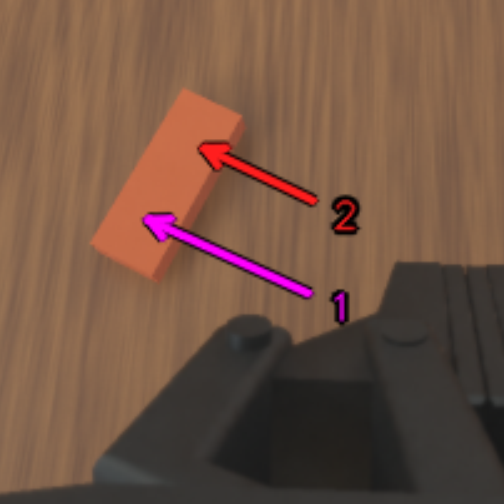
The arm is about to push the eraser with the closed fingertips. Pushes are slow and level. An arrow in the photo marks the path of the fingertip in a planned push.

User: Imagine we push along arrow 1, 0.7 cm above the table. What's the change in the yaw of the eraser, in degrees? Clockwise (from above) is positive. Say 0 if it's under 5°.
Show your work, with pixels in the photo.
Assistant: The push goes from [308, 293] to [148, 219].
In the photo, it goes mostly left.
The center of mass is at [171, 182].
The push's line passes below the center of mass.
Pushing left, below the center of mass, turns it clockwise.
Answer: 37
